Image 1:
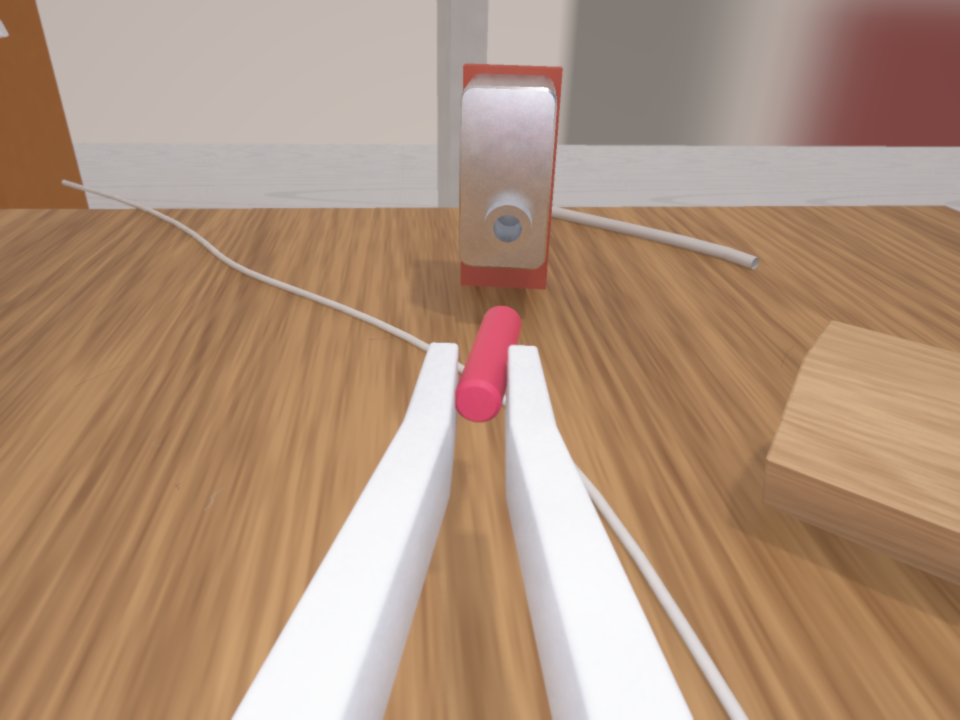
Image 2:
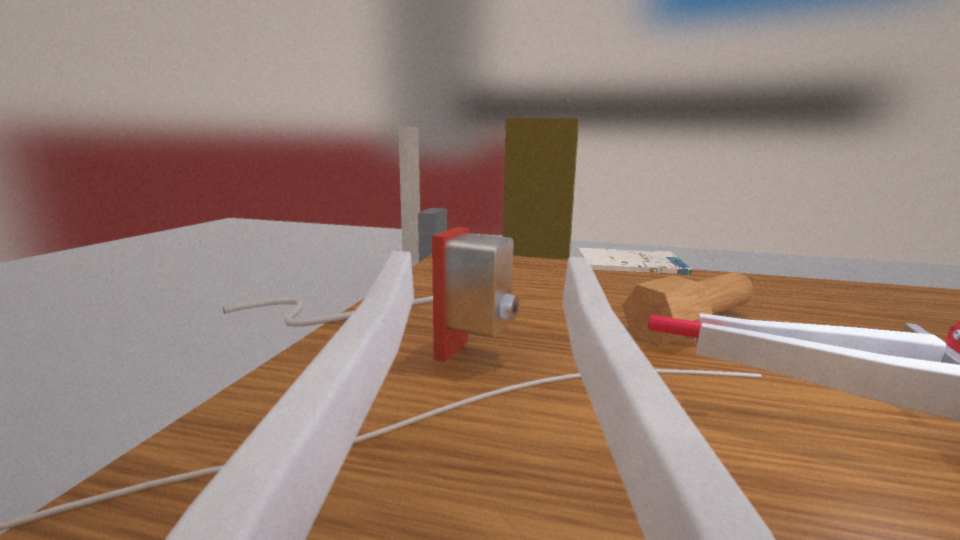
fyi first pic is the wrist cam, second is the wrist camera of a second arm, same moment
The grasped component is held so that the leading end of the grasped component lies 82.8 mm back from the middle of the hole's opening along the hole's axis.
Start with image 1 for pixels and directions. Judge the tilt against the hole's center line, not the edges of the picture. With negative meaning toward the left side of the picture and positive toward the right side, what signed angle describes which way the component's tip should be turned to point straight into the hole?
-4.8°

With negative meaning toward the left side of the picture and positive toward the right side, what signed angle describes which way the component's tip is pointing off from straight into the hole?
+4.8°

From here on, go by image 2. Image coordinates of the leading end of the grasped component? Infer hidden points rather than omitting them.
[649, 322]

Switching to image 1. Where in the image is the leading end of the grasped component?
[502, 322]

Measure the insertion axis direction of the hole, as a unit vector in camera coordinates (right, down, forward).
[0.07, -0.48, 0.87]

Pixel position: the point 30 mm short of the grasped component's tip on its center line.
[483, 382]

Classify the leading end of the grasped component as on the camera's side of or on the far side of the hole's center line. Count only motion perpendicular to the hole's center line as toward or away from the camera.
camera's side

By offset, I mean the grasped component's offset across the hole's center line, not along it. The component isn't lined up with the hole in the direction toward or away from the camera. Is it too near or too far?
Too near

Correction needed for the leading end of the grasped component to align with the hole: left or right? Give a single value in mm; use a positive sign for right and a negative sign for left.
-2

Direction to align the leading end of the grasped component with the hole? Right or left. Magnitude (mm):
left, 2 mm

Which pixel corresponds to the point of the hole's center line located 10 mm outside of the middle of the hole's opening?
[506, 238]

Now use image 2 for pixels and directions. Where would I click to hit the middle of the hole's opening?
[515, 308]

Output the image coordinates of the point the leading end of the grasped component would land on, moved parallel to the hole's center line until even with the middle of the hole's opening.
[516, 301]

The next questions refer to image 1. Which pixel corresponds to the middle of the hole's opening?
[507, 228]

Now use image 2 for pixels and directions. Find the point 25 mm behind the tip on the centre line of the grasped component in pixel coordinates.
[695, 329]

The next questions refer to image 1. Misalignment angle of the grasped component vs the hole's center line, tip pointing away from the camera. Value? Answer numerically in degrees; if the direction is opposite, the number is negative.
2.1

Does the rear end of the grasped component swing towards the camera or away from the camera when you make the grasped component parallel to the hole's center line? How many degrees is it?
away, 2.1°

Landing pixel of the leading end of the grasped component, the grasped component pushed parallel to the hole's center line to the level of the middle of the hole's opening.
[513, 217]
